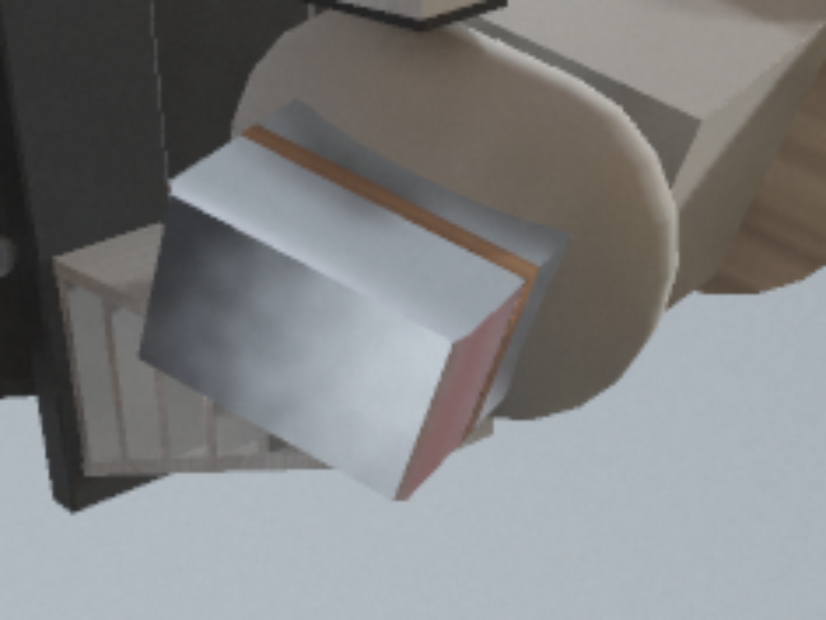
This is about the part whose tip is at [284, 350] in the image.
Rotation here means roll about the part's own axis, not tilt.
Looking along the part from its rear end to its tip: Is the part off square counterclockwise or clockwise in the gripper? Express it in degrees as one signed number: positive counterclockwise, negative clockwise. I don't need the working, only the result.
+19
